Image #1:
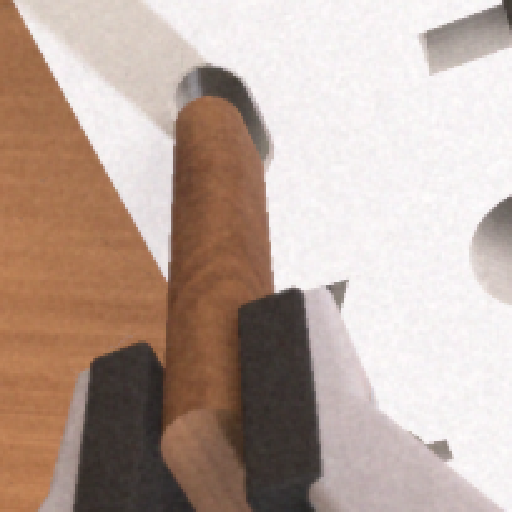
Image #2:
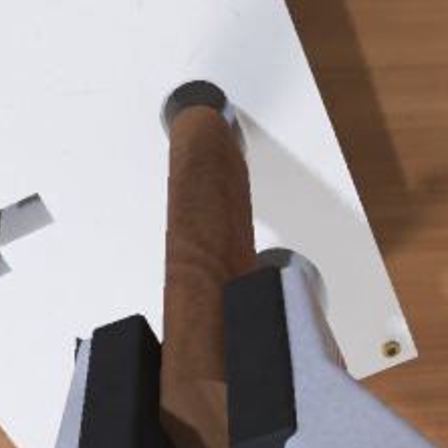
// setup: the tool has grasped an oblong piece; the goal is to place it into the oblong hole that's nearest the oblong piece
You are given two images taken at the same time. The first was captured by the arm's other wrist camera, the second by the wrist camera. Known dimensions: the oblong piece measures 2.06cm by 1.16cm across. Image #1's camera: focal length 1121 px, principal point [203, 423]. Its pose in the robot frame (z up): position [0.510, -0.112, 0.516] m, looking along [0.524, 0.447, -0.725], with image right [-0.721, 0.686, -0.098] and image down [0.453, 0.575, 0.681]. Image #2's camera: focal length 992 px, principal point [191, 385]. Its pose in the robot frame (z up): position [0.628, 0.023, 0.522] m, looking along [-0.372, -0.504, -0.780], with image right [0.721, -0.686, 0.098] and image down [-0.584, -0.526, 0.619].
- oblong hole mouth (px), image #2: [206, 133]
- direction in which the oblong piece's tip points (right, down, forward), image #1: [0.00, -0.65, 0.76]
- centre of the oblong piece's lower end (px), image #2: [209, 154]
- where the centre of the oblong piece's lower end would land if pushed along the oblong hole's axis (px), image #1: [224, 126]
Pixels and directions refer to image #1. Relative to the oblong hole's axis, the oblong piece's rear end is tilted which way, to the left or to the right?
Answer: right
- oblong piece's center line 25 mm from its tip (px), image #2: [211, 223]
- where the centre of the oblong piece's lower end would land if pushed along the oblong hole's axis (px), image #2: [204, 134]
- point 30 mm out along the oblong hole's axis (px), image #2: [225, 205]
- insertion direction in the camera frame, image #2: [-0.10, -0.62, 0.78]
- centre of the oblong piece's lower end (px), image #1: [219, 152]
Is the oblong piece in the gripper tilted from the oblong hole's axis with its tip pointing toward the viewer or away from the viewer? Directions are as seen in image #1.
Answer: away
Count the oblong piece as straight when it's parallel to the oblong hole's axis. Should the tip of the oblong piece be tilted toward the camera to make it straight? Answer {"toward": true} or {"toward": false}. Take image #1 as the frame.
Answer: {"toward": true}
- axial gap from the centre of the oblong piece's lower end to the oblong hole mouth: 9 mm
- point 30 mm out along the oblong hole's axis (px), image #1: [205, 222]
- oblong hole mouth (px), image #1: [221, 127]
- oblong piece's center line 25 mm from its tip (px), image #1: [221, 230]
